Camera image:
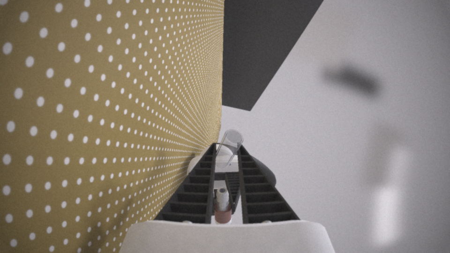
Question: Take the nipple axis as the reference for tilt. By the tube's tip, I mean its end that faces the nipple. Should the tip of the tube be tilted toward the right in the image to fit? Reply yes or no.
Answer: yes
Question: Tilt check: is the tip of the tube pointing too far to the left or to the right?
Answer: left
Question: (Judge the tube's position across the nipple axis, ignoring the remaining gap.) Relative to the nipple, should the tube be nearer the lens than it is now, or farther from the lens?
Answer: Nearer
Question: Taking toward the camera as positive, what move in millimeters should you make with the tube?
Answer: 8.7 mm
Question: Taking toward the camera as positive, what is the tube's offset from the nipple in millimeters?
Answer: -8.7 mm
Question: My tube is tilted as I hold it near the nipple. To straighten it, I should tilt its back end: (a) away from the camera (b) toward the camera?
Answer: a
